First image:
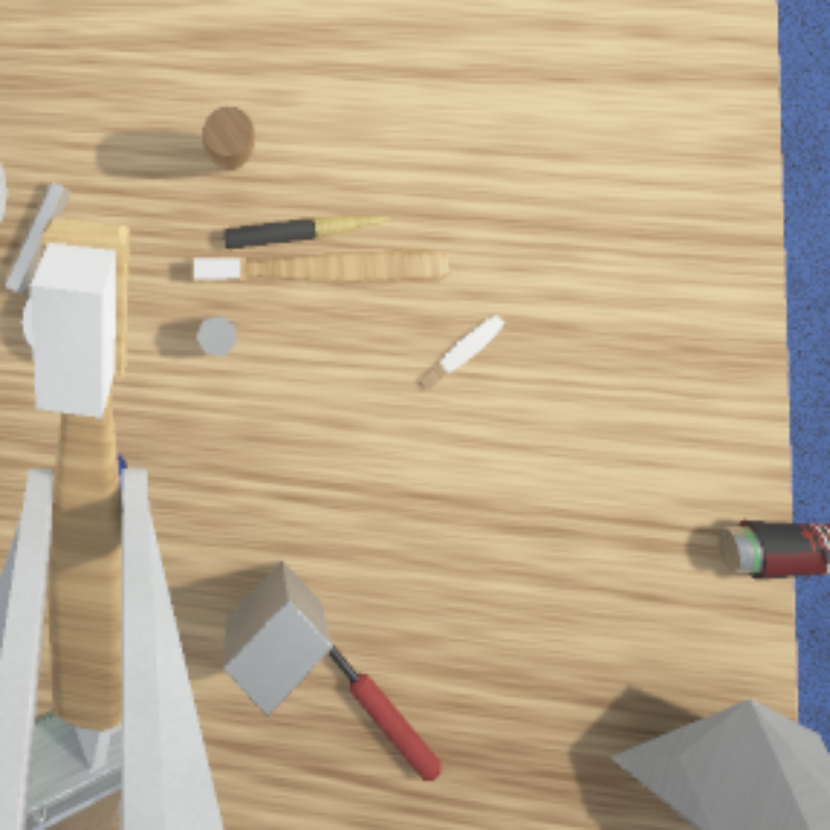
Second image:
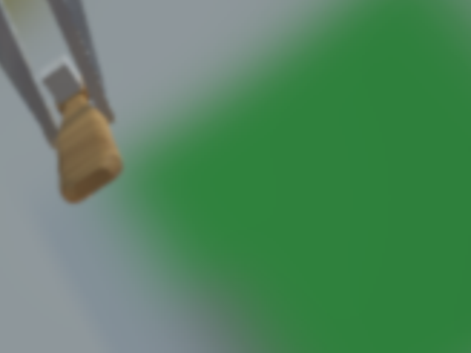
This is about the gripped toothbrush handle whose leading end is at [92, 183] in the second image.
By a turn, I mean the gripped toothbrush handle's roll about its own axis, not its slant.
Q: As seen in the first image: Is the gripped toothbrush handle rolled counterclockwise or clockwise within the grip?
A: clockwise
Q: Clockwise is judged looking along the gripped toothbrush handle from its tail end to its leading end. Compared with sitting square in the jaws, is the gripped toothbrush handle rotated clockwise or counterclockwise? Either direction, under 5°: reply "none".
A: clockwise
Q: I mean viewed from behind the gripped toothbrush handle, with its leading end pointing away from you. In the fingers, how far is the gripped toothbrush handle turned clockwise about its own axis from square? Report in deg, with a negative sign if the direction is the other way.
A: 10
